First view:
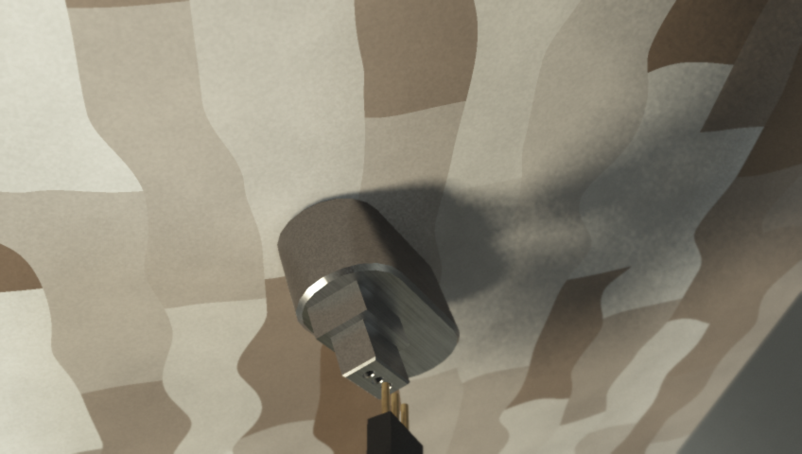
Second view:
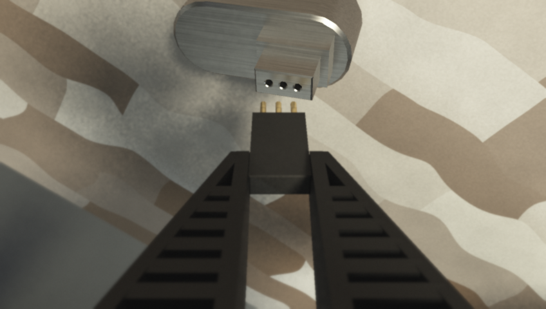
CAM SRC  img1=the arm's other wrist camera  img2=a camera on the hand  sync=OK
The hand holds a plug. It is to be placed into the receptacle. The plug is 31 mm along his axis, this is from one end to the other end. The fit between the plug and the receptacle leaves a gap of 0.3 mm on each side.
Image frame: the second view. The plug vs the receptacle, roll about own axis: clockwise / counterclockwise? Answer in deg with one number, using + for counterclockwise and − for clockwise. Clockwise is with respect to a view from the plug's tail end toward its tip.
0

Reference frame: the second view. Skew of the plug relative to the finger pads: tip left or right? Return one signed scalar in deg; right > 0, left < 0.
0

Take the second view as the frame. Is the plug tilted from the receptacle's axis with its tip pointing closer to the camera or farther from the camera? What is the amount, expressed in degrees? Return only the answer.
farther, 15°

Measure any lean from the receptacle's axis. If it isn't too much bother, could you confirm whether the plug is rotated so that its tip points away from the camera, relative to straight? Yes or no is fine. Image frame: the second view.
Yes

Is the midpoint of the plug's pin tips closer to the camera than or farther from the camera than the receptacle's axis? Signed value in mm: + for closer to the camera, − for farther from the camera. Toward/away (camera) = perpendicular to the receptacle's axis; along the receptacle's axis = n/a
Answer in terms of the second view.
-2.1

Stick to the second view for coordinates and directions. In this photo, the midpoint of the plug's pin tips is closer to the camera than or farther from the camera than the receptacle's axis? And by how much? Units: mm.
farther, 2.1 mm

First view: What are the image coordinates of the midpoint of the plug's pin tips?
(395, 395)

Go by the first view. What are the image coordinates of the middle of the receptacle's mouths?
(377, 380)

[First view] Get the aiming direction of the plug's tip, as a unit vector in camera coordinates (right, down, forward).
[-0.02, -0.65, 0.76]

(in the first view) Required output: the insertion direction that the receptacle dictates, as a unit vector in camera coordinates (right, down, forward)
[-0.30, -0.72, 0.62]

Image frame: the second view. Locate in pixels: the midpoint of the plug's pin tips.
(278, 103)

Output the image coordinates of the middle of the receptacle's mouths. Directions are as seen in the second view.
(283, 85)

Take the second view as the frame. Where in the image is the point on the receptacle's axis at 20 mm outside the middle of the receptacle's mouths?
(258, 142)

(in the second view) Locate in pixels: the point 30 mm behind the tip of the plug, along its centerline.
(279, 182)

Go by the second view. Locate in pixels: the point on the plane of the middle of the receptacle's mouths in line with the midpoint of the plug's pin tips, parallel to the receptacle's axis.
(283, 92)

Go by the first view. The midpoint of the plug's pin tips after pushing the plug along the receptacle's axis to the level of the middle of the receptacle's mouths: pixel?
(388, 375)

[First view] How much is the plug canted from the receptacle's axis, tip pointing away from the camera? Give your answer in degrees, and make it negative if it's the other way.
+12

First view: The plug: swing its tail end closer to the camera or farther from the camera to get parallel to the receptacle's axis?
farther
